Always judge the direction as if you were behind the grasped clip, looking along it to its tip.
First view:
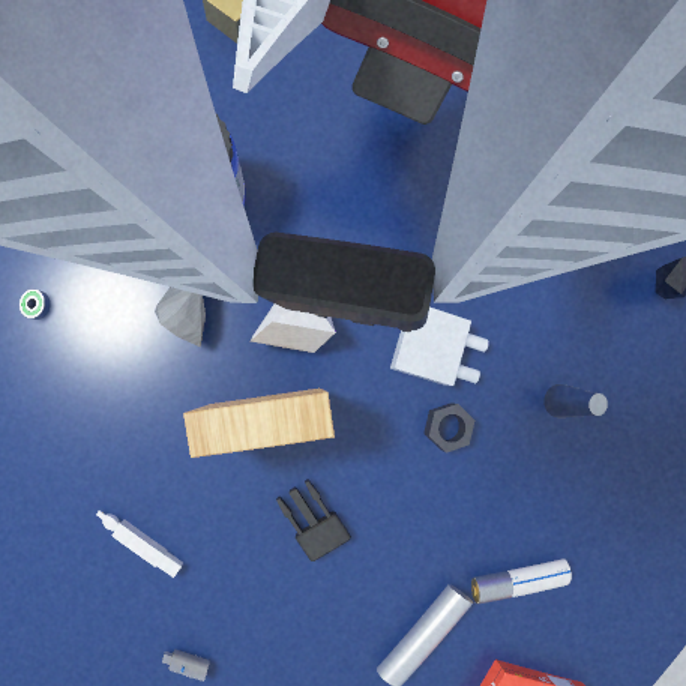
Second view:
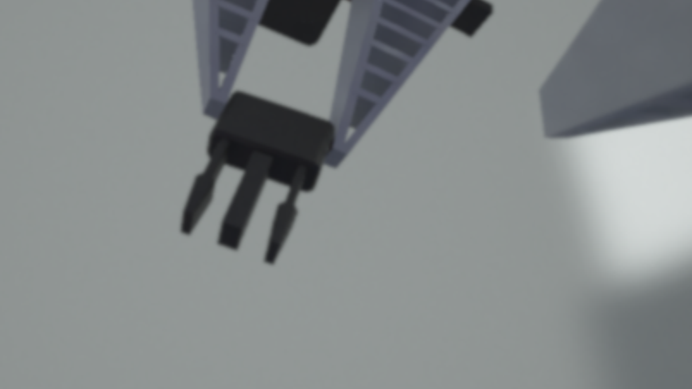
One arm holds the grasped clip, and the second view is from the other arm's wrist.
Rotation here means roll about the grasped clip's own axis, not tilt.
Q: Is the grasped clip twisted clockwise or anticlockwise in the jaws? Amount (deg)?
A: 10 deg clockwise
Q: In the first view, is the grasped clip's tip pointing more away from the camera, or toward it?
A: Away
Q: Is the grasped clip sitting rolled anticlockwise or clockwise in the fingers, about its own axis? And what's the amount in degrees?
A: 10 deg clockwise
